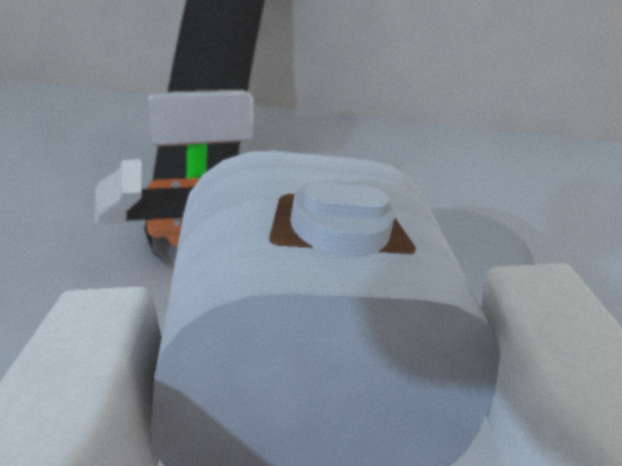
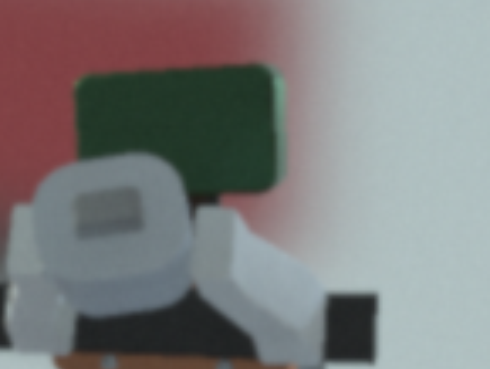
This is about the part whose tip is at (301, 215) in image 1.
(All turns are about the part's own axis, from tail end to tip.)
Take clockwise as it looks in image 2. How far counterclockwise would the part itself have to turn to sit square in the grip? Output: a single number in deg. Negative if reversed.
-12
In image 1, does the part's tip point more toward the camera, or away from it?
away
